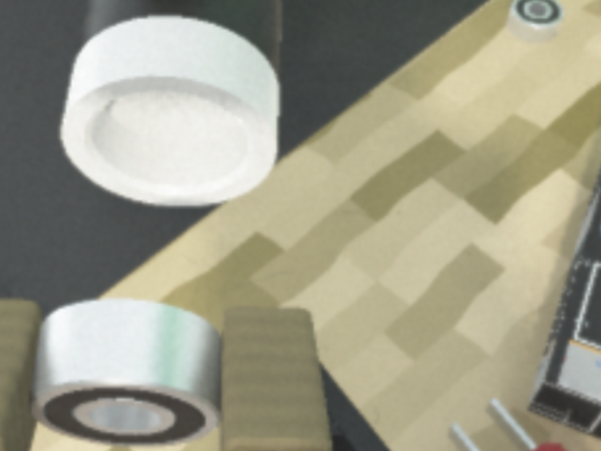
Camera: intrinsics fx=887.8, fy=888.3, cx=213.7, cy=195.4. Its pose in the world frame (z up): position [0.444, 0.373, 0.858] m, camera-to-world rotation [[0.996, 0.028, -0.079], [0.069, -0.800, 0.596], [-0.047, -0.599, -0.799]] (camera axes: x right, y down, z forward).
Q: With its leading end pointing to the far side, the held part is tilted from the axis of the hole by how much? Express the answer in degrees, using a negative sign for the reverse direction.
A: 0.0

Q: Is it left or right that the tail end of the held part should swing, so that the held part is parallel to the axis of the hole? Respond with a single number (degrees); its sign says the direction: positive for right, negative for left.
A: -1.8

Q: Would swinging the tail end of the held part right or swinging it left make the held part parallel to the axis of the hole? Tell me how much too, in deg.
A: left, 1.8°

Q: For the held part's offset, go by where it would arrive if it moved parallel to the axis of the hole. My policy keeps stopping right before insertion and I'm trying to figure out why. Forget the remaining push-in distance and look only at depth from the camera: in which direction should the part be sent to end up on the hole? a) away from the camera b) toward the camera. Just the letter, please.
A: a

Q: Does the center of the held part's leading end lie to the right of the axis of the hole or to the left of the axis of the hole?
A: left

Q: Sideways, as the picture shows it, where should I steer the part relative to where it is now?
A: Further right

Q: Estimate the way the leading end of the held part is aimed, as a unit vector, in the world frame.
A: [-0.03, 1.00, 0.06]

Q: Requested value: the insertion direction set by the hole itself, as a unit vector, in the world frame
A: [0.00, 1.00, 0.05]

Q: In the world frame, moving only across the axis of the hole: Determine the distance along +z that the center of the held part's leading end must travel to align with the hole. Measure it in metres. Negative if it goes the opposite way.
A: -0.004

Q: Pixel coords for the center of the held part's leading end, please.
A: [132, 340]

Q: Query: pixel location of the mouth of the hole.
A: [169, 147]

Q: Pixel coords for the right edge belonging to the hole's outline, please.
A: [247, 157]

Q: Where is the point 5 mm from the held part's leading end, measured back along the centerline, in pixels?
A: [127, 387]

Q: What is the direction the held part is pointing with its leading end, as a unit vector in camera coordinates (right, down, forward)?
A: [0.04, -0.83, 0.55]

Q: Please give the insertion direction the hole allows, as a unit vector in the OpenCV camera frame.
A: [0.07, -0.83, 0.55]

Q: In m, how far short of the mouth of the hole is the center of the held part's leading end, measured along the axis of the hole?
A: 0.028 m

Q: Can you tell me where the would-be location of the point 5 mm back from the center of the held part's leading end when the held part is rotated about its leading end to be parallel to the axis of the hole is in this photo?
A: [126, 387]

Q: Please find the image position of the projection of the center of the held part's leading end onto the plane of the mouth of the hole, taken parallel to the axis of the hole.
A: [159, 126]

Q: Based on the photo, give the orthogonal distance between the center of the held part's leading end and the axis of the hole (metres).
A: 0.004 m
